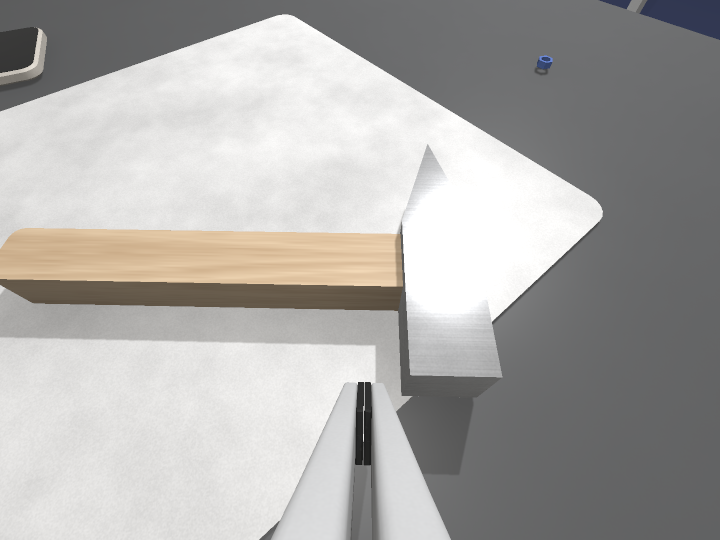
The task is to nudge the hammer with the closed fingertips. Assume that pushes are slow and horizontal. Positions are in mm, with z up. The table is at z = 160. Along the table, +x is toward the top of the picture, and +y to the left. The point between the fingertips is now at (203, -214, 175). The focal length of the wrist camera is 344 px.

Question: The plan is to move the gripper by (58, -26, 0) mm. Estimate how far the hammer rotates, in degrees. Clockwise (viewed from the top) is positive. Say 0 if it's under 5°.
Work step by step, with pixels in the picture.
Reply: The push goes from (364, 404) to (422, 264).
In the picture, it goes mostly up.
The center of mass is at (413, 276).
The push's line passes through the center of mass.
Pushing up, through the center of mass, slides it with almost no turn.
Answer: 0
